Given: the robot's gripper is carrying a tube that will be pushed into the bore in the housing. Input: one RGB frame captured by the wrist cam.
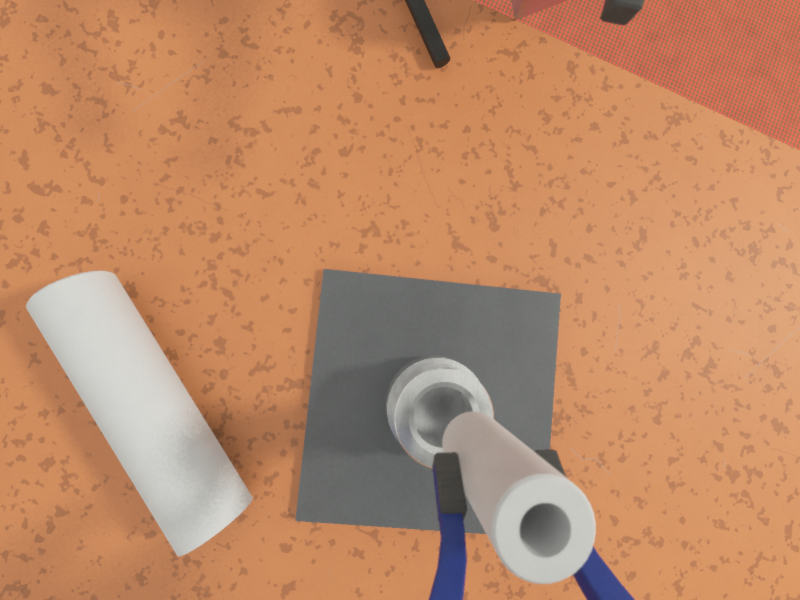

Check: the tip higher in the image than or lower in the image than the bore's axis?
Lower

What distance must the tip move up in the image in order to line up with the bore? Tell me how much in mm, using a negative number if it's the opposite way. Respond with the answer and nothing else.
4.8

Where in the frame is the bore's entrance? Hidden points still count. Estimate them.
[444, 418]

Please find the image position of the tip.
[473, 443]

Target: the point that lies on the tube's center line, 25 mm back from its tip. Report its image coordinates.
[496, 471]

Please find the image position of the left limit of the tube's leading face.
[442, 443]

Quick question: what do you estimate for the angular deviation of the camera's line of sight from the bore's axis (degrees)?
16°

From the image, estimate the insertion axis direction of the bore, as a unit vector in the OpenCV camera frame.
[-0.07, 0.06, 1.00]

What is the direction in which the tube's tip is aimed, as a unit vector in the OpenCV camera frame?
[-0.07, 0.06, 1.00]

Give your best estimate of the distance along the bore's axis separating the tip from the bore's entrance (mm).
13.0 mm

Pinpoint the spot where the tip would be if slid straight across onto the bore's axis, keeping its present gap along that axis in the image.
[451, 428]

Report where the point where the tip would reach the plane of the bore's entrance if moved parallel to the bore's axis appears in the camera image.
[464, 432]
